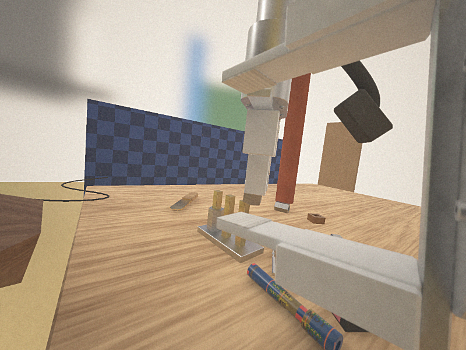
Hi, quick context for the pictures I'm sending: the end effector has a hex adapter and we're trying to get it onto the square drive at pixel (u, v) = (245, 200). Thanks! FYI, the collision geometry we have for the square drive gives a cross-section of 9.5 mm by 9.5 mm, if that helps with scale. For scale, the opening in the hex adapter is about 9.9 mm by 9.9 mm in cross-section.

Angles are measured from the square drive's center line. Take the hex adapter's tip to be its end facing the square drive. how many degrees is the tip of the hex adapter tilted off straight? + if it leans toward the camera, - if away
-8°

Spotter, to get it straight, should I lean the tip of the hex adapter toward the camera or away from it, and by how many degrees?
Toward the camera, 8°

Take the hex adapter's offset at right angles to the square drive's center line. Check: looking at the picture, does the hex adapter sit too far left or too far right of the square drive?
Too far right

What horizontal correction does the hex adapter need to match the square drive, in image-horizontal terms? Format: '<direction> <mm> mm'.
left 8 mm
